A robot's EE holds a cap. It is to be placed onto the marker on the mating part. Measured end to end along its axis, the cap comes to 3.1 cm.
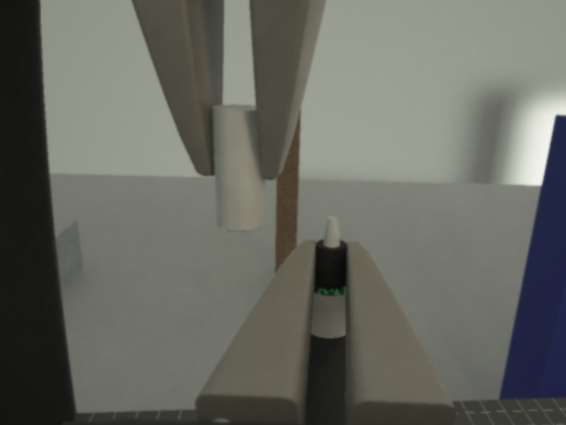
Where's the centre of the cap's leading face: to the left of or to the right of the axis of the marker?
Left
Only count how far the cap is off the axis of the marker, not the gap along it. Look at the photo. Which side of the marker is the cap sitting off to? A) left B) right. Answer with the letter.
A
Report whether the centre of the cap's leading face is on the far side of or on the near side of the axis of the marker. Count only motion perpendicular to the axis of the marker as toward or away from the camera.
Near side
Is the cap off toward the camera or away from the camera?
toward the camera
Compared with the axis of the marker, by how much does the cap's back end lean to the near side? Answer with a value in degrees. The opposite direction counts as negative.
0
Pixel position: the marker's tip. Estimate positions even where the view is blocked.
(332, 218)
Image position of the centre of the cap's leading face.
(241, 223)
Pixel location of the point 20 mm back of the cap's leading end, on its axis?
(239, 151)
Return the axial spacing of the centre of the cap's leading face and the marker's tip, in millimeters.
0.9 mm
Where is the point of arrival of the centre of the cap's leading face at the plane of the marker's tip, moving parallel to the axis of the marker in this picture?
(241, 226)
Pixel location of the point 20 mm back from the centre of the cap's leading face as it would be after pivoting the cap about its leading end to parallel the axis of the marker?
(239, 151)
